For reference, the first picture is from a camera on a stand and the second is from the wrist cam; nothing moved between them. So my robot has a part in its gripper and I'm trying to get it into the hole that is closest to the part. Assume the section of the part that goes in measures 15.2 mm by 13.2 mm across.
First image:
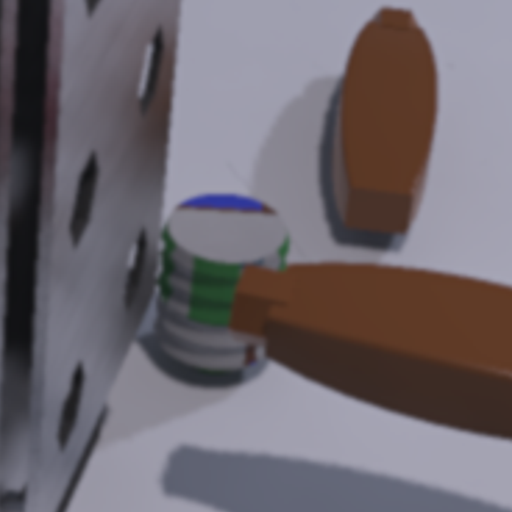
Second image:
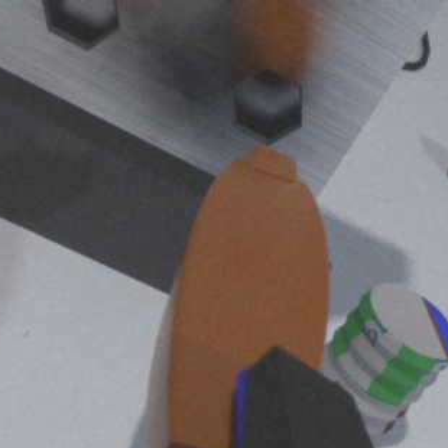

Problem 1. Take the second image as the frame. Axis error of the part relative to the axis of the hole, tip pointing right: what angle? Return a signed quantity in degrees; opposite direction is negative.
1
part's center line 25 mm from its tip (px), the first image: x=369, y=331
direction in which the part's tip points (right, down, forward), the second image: [0.11, -0.69, 0.72]
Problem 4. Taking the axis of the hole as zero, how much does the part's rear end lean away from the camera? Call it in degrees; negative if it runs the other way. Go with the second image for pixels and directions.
-1
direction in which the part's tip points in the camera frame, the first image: [-0.97, -0.22, 0.13]
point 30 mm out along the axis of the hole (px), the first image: x=294, y=303
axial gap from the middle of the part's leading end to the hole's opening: 19.1 mm
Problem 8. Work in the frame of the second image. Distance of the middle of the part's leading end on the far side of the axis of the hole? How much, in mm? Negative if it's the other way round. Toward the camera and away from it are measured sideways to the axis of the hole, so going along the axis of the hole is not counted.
5.9
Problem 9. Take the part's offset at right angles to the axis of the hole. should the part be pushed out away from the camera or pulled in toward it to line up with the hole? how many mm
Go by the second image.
pulled in toward the camera, 5.9 mm
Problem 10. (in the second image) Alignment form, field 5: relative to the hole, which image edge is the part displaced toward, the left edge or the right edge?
Right edge
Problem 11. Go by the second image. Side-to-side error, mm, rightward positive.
1.5 mm
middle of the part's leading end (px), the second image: x=264, y=179
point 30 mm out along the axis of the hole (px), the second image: x=257, y=177
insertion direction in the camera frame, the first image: [-0.97, -0.21, 0.11]
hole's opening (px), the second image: x=266, y=107
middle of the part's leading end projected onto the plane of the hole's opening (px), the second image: x=270, y=135
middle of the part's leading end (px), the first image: x=238, y=301
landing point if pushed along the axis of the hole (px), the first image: x=138, y=280
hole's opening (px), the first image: x=135, y=269
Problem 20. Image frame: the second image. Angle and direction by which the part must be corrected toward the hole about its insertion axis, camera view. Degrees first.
9° clockwise
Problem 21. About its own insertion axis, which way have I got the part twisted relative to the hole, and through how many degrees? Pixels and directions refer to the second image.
Counterclockwise, through 9 degrees.
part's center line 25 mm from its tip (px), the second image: x=253, y=247
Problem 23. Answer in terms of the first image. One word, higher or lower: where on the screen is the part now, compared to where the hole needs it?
lower
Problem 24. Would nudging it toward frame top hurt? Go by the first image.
No
